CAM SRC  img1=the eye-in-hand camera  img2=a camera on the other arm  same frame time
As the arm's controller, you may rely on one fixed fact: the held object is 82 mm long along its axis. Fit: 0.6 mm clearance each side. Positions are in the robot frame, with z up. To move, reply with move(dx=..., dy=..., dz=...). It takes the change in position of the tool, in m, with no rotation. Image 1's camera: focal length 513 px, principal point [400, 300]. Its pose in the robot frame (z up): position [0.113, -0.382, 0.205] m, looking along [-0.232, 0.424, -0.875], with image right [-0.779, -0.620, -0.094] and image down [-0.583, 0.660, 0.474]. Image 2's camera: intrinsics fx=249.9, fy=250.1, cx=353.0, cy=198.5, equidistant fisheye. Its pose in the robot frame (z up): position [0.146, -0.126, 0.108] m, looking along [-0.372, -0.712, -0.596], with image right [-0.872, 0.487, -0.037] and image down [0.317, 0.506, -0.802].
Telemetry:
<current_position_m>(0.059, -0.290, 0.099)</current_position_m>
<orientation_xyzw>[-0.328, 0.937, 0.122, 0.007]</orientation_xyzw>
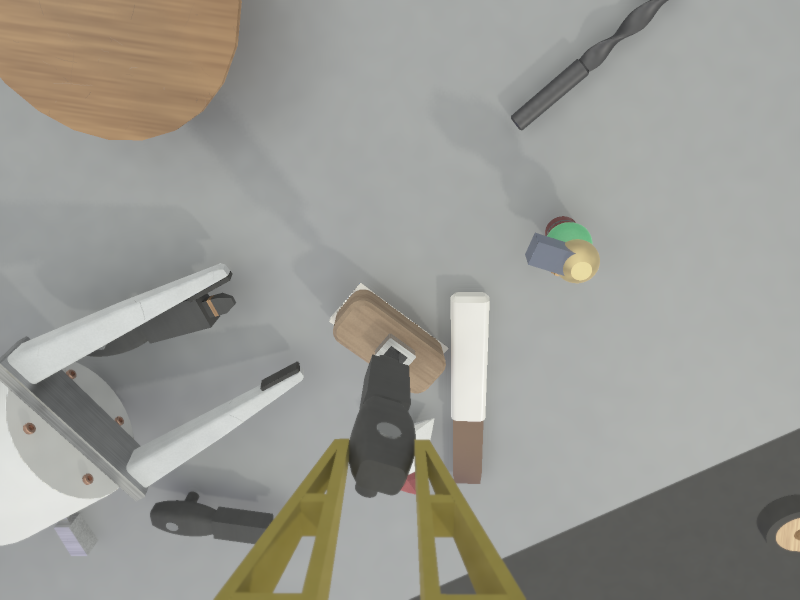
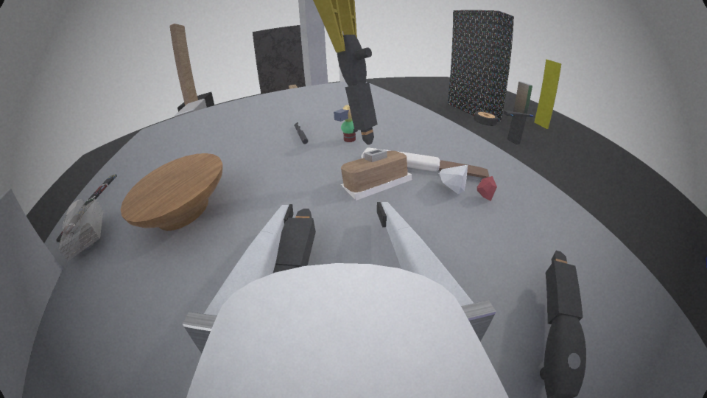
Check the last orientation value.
[-0.328, 0.937, 0.122, 0.007]

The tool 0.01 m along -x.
move(dx=-0.010, dy=0.000, dz=0.000)
